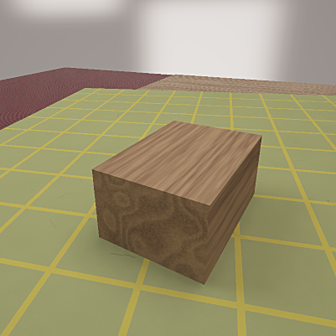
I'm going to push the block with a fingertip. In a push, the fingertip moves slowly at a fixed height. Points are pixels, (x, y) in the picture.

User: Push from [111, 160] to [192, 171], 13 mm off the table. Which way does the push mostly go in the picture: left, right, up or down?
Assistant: right

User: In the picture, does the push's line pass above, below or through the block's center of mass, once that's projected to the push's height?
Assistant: Above it

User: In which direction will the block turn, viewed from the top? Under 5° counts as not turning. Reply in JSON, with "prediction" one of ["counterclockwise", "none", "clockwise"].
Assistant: {"prediction": "clockwise"}
